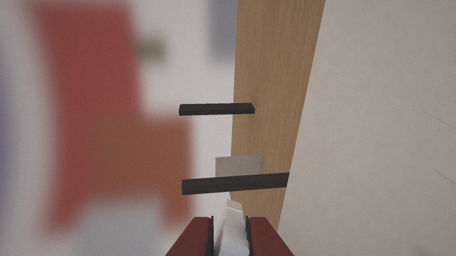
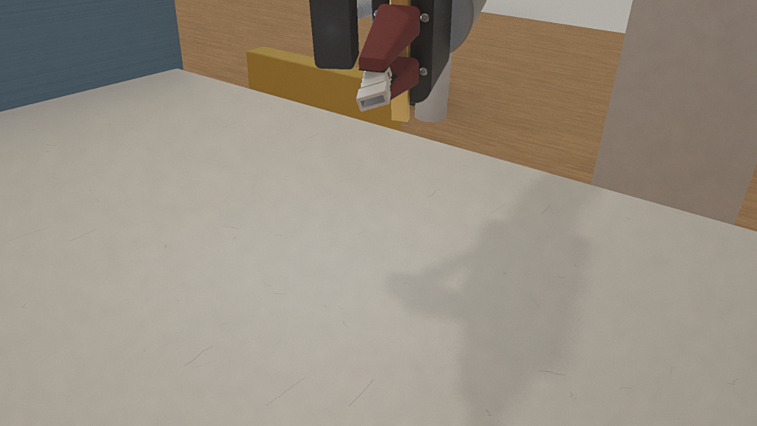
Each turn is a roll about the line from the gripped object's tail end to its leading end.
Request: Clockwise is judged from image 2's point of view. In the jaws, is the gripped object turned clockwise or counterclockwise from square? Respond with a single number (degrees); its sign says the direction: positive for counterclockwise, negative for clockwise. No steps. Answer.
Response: 18
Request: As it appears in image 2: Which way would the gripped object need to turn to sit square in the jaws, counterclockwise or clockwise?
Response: Clockwise
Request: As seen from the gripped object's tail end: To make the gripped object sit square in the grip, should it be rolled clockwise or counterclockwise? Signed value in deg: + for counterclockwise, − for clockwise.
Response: 18
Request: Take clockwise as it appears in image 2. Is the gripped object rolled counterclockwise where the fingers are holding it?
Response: Yes
